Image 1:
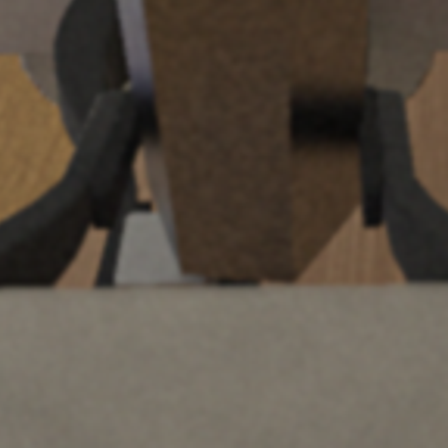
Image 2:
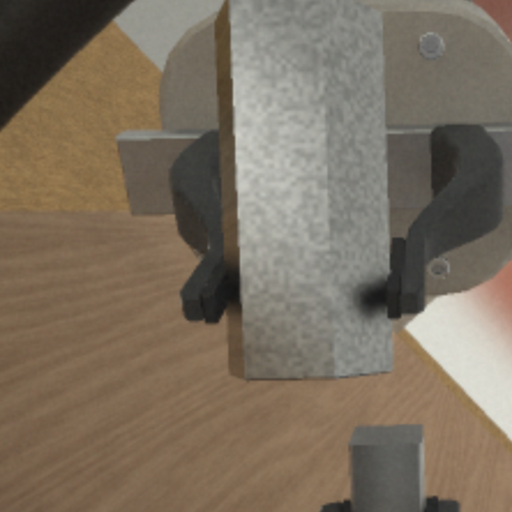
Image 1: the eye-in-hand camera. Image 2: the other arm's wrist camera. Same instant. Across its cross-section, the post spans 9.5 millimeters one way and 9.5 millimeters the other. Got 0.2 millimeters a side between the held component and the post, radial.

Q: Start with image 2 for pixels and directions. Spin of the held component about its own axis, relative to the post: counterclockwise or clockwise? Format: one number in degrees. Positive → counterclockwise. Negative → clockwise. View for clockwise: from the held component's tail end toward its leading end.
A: 24
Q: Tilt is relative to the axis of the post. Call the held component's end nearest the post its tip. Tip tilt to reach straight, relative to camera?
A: 8° away from the camera.
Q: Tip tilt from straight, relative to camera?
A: 8° toward the camera.
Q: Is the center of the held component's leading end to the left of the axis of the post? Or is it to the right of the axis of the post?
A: Left
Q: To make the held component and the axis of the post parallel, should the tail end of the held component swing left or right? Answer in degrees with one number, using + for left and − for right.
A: 1
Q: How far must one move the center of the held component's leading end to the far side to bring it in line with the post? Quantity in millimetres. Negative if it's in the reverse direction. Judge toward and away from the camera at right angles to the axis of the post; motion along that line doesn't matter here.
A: -1.8
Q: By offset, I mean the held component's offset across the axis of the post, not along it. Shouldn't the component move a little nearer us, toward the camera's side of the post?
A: Yes
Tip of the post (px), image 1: (165, 247)
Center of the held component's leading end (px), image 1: (253, 197)
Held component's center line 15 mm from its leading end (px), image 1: (248, 105)
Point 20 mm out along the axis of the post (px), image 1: (149, 110)
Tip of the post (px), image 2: (387, 434)
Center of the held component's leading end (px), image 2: (310, 374)
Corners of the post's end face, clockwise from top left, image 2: (355, 426), (423, 424), (422, 443), (347, 445)
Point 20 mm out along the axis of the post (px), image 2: (381, 284)
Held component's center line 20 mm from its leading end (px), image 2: (305, 222)
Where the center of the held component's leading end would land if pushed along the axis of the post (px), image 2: (313, 435)
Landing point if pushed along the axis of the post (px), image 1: (256, 251)
